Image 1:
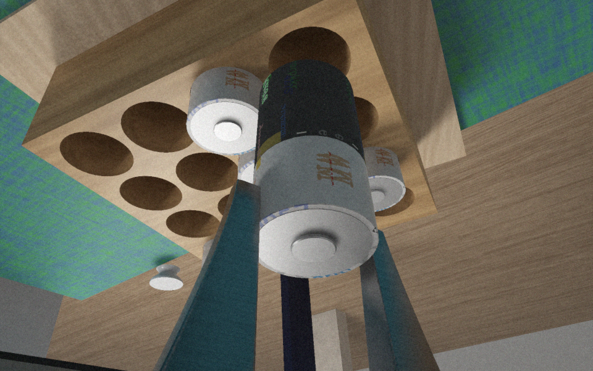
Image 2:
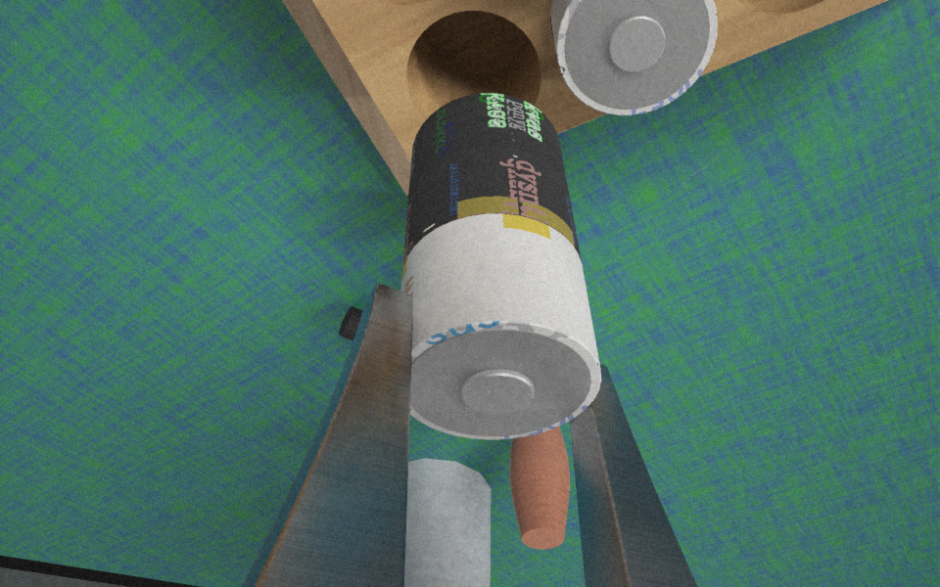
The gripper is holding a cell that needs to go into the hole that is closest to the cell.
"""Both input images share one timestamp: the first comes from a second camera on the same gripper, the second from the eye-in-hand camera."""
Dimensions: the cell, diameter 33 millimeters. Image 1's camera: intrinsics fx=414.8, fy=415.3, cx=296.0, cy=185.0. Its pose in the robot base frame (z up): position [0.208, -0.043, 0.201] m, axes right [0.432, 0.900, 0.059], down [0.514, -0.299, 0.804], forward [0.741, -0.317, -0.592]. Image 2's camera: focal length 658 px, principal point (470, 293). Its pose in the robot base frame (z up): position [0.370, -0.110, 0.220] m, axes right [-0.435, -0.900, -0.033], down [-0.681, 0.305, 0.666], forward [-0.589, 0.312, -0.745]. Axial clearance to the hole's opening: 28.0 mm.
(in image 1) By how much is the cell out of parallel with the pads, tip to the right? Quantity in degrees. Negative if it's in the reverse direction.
0

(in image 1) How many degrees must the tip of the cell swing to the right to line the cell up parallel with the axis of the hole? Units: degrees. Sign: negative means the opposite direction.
-2

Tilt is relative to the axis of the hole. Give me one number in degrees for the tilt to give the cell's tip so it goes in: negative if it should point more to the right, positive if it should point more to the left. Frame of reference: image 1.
+2°

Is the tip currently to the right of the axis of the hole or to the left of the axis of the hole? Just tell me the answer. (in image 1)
Left

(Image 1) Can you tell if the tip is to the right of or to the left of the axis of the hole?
Left

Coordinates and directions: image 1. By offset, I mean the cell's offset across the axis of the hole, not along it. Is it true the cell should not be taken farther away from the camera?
No

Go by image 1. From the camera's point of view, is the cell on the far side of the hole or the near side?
The near side

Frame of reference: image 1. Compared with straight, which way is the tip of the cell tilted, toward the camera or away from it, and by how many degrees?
Away from the camera, 6°

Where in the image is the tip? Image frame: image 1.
(306, 100)

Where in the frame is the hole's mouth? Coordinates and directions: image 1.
(309, 63)

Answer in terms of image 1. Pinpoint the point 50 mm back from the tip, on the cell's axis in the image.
(311, 212)

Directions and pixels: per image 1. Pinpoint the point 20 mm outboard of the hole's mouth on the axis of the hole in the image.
(314, 97)

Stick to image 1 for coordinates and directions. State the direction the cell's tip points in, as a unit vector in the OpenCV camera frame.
[-0.01, -0.74, 0.67]

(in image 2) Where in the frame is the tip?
(486, 158)

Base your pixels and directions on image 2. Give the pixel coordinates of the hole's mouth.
(473, 80)

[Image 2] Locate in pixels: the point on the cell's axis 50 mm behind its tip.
(494, 335)

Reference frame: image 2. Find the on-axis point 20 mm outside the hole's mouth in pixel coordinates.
(471, 117)

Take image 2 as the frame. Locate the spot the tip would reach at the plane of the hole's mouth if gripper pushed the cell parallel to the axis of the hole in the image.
(487, 102)

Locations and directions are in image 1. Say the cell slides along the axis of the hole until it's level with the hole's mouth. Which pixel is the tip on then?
(301, 51)

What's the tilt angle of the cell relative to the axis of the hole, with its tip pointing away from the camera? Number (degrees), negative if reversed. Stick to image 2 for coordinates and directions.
-6

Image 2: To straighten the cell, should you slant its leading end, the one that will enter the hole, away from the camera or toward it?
away

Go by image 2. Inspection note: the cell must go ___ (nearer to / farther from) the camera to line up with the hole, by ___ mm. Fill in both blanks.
Nearer to, 5.7 mm

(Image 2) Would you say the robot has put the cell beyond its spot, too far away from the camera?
Yes
